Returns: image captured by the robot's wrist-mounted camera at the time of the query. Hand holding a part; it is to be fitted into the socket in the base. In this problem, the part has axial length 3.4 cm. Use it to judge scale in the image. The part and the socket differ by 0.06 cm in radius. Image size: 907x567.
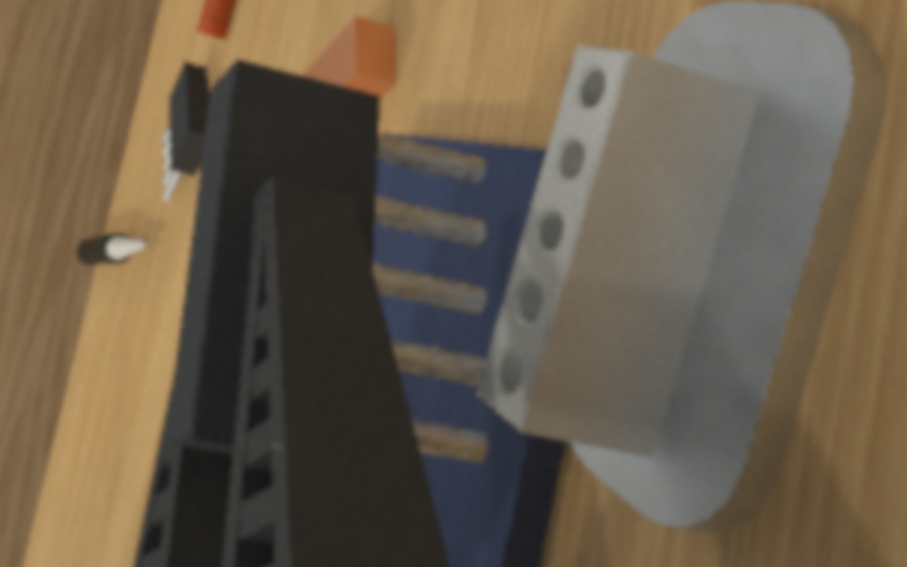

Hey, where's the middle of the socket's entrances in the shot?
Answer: [548, 230]

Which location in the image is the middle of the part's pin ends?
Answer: [478, 300]

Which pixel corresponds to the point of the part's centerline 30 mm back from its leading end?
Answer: [237, 248]

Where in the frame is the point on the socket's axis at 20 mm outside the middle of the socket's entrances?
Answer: [382, 187]

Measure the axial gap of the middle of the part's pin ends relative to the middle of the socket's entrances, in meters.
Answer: 0.000 m

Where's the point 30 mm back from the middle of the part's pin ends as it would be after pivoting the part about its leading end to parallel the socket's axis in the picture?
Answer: [239, 244]

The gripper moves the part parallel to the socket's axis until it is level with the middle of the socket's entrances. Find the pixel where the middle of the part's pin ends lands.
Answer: [481, 300]

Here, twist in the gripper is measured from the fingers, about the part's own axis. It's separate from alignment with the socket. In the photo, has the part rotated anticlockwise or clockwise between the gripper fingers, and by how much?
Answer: It has rotated 11.7° clockwise between the fingers.

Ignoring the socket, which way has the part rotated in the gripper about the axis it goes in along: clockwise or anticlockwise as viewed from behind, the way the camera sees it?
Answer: clockwise

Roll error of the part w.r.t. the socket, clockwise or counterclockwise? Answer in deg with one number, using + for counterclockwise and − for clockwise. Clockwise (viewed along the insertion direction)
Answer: 28.4

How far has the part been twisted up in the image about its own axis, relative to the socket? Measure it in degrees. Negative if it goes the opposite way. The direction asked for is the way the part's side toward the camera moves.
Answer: 28.4

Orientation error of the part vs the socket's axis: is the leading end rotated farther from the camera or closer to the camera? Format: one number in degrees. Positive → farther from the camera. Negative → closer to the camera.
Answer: -0.4

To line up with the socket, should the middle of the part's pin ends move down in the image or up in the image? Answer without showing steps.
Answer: Up

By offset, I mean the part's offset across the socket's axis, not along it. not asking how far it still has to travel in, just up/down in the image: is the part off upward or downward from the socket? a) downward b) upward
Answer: a

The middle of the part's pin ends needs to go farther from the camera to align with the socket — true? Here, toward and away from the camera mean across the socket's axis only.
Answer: No

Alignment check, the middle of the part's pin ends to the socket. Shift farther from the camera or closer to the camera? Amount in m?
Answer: Closer, 0.010 m
